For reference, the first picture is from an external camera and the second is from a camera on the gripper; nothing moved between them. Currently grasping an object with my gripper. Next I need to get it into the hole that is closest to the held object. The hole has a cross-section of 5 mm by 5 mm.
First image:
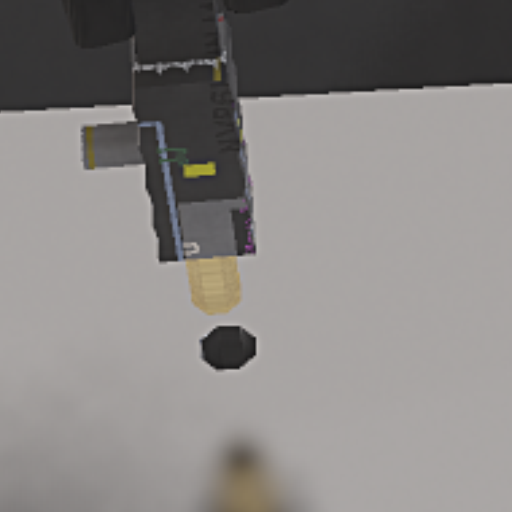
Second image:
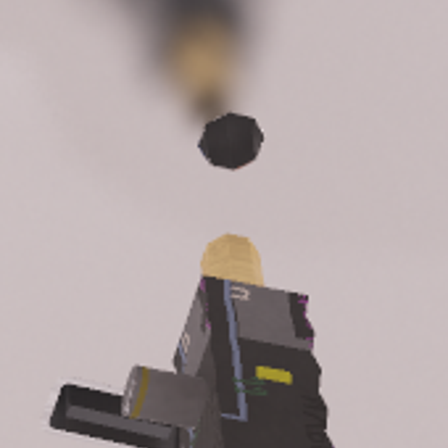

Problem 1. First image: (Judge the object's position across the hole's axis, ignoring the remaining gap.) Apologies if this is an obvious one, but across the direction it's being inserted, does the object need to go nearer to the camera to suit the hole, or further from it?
further

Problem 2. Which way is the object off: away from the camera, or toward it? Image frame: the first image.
toward
